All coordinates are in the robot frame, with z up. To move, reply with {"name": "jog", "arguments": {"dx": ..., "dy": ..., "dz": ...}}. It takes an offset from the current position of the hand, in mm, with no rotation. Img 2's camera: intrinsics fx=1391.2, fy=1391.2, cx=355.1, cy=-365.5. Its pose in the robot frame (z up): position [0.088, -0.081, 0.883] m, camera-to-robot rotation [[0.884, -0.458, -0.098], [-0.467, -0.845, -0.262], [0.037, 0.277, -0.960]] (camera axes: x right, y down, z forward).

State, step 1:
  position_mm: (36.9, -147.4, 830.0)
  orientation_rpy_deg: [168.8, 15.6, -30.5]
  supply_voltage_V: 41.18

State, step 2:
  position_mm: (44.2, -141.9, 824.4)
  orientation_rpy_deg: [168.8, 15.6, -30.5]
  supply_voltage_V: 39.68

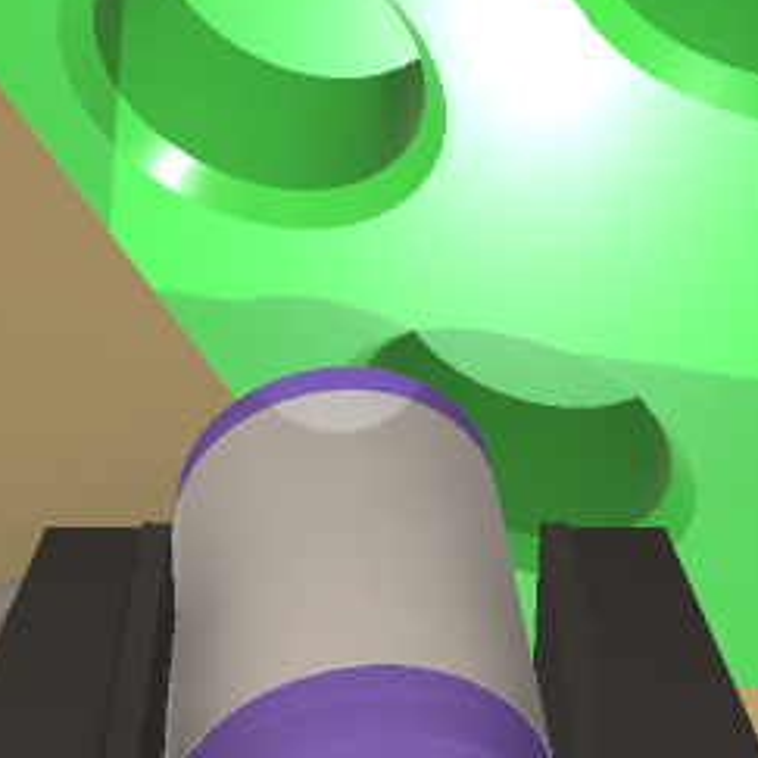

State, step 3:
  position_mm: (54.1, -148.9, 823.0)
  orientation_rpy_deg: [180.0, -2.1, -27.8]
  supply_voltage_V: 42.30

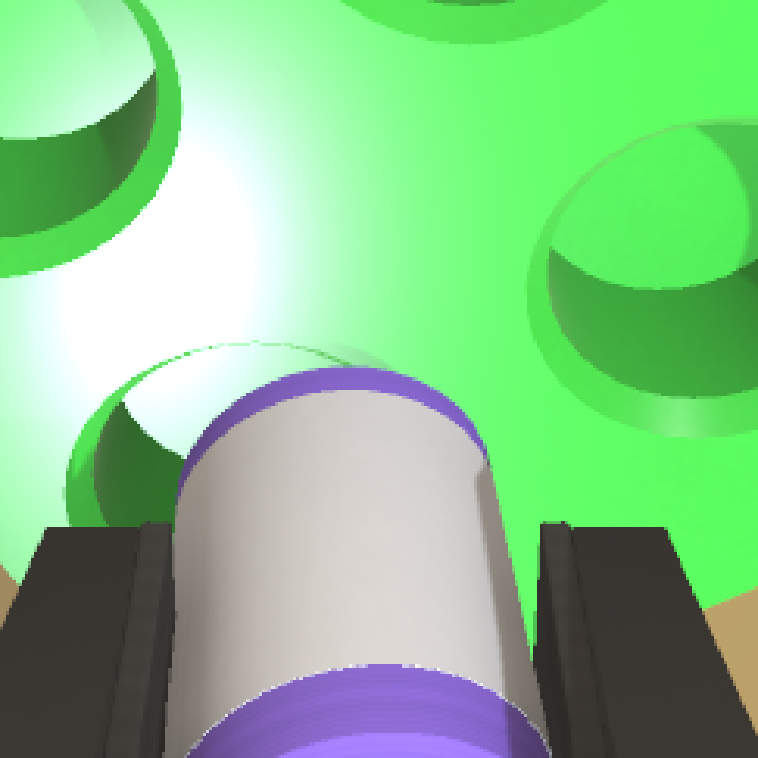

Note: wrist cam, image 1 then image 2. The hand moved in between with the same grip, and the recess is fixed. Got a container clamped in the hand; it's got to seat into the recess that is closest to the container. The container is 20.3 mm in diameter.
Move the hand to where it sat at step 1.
{"name": "jog", "arguments": {"dx": -17.2, "dy": 1.5, "dz": 7.0}}

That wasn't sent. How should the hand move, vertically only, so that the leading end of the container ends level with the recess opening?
{"name": "jog", "arguments": {"dx": 0.0, "dy": 0.0, "dz": -4.8}}
